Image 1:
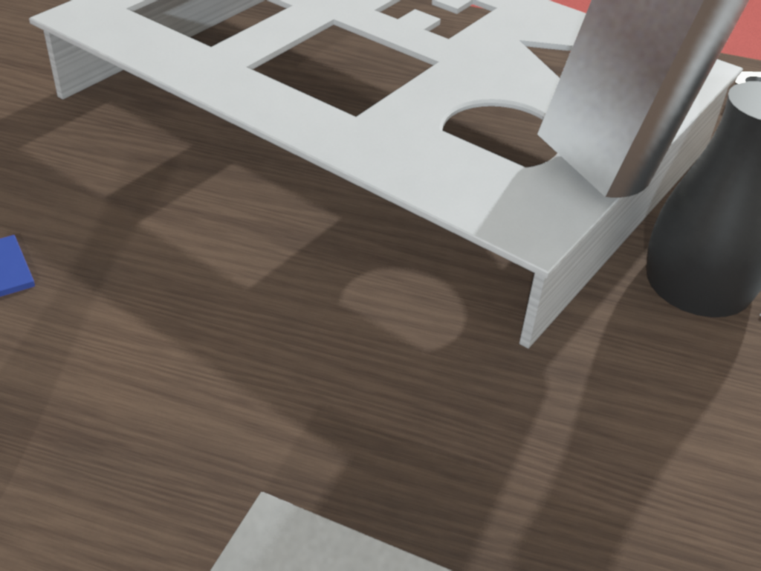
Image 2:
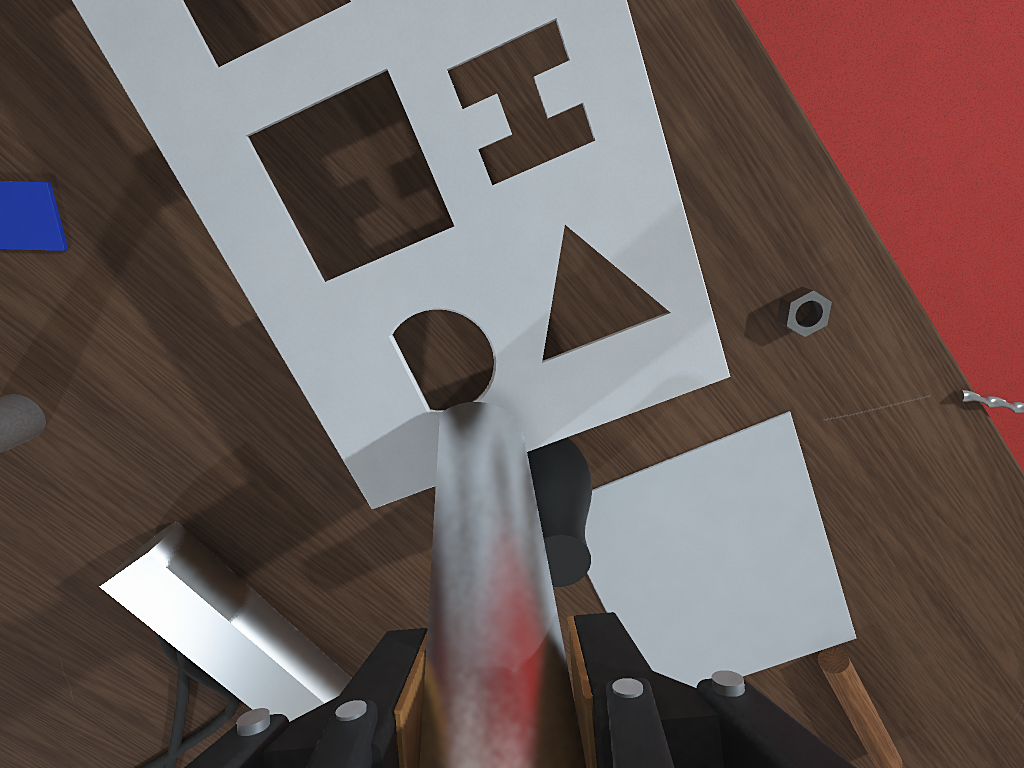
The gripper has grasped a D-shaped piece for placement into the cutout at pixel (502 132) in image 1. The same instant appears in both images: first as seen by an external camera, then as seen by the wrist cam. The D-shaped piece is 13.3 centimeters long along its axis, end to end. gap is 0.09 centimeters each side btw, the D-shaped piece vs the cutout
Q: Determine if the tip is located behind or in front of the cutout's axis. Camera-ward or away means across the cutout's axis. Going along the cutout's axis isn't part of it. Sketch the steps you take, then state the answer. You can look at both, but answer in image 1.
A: Image 1: tip at (594, 155), cutout at (502, 132)
Image 2: tip at (474, 445), cutout at (439, 363)
Let g be the gap along the axis, d the offset away from image 1's camera, and s the offset to the right in image 1
s ≈ 28.8 mm
In image 1 it looks -2.9 mm out along the axis: 0.84 g + 0.53 d - 0.03 s = -2.9
In image 2 it looks 23.4 mm out along the axis: 0.33 g - 0.86 d + 0.38 s = 23.4
Solving: g = 5.4 mm, d = -12.4 mm
Answer: in front
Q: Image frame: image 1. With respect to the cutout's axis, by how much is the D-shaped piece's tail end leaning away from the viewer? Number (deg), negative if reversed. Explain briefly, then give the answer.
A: Tip at (594, 155)
30 mm back along its center line: (633, 72)
If it were straight, that would be at (617, 64)
The difference has a component of 3.0 px toward the viewer
At about 1.75 px/mm, that's 3.0 / 1.75 = 1.7 mm
Its tail end leans asin(1.7 / 30) = 3° that way, so its tip points away from the viewer
Answer: -3
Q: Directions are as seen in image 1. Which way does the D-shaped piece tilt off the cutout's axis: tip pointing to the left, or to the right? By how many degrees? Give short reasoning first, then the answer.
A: Tip at (594, 155)
30 mm back along its center line: (633, 72)
If it were straight, that would be at (617, 64)
The difference has a component of 17.4 px to the right
At about 3.73 px/mm, that's 17.4 / 3.73 = 4.7 mm
Its tail end leans asin(4.7 / 30) = 9° that way, so its tip points to the left
Answer: 9° left
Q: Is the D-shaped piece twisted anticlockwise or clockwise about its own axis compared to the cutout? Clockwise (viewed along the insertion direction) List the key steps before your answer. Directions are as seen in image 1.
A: Across its tip, its midline runs from (554, 119) to (636, 193)
Matched to the cutout, that would run from (544, 125) to (646, 187)
So it's rolled about 17° clockwise
Answer: clockwise
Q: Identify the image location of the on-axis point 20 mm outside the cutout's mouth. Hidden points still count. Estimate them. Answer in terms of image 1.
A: (511, 75)
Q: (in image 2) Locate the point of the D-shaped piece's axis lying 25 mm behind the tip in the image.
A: (476, 491)
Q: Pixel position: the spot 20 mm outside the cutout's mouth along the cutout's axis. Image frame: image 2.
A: (432, 383)
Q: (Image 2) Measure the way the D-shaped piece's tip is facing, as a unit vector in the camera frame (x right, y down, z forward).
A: [-0.09, -0.48, 0.87]
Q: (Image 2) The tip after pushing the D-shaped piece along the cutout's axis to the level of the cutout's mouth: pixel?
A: (475, 438)
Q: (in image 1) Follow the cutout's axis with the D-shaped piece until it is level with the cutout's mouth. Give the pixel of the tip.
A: (590, 170)
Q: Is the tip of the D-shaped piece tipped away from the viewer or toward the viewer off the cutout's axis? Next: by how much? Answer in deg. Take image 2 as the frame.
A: 8° toward
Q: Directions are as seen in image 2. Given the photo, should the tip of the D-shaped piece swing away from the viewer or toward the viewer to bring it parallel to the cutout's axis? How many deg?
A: 8° away
